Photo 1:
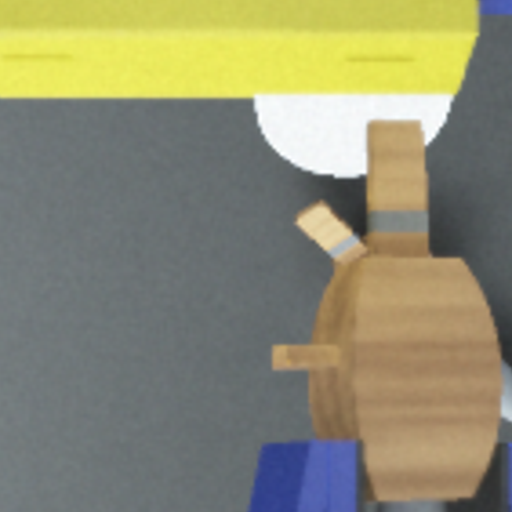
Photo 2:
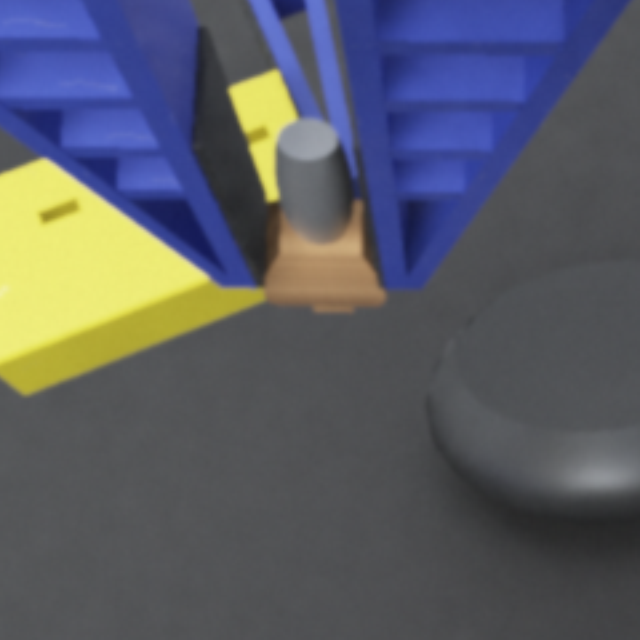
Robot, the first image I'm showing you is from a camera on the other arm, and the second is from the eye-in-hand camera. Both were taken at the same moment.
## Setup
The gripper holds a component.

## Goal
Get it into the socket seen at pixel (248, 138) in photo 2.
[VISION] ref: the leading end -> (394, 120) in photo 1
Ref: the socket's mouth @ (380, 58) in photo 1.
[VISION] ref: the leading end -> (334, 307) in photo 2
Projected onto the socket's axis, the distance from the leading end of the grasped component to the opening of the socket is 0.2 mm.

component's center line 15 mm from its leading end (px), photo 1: (401, 316)
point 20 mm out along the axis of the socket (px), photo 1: (380, 360)
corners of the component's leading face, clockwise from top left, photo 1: (367, 121), (374, 118), (420, 120), (413, 123)
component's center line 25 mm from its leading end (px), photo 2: (323, 238)
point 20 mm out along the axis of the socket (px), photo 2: (224, 69)
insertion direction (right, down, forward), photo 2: [-0.01, 0.24, 0.97]
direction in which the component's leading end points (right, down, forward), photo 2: [-0.04, 0.25, 0.97]
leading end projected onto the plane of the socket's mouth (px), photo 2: (334, 307)
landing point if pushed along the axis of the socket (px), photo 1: (394, 118)

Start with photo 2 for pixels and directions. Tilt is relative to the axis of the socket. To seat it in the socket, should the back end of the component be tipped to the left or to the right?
left

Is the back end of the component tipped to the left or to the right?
right

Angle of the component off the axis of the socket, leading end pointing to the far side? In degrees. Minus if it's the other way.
0

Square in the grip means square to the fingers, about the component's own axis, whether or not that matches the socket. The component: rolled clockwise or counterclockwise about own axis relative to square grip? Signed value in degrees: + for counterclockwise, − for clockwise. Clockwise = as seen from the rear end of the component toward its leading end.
0

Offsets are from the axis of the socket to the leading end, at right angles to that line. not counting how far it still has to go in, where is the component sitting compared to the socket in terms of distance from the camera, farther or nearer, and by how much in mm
nearer, 22.3 mm

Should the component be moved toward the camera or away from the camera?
away from the camera

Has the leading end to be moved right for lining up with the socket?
no

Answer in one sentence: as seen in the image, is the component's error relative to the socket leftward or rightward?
Its error is rightward.

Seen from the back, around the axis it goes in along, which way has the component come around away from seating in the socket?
Clockwise

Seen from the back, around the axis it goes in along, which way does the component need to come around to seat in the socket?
Counterclockwise
